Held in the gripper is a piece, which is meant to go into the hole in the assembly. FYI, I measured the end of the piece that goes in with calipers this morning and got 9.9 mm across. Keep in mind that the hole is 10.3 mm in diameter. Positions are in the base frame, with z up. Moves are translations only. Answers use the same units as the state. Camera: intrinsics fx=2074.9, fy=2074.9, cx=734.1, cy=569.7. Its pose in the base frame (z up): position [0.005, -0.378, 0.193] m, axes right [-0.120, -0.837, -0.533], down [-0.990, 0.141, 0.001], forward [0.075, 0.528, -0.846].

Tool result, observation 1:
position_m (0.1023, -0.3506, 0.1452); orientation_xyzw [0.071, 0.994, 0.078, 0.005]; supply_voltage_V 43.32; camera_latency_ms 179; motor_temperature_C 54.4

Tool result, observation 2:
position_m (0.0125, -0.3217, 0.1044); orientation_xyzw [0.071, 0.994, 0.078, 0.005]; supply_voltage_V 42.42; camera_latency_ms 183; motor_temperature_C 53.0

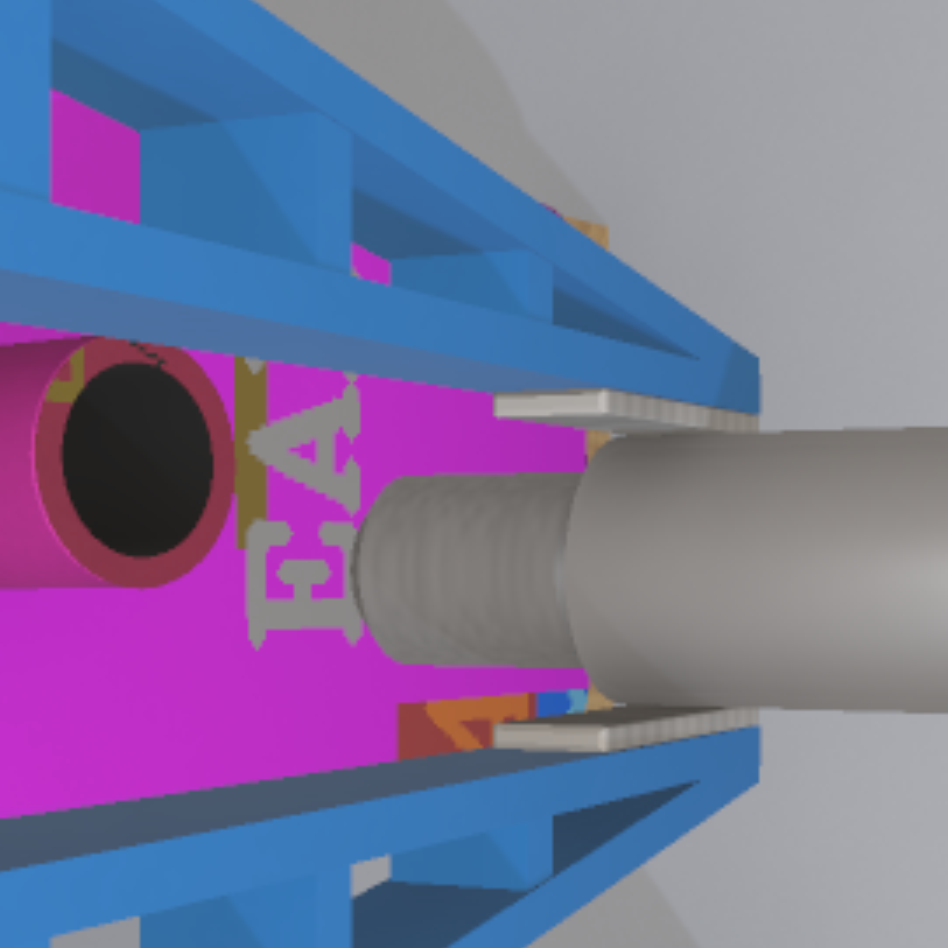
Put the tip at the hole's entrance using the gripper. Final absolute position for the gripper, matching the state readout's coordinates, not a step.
(0.0199, -0.3110, 0.1107)

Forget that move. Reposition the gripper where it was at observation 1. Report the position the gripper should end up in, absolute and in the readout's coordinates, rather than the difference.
(0.1023, -0.3506, 0.1452)

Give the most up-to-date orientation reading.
[0.071, 0.994, 0.078, 0.005]
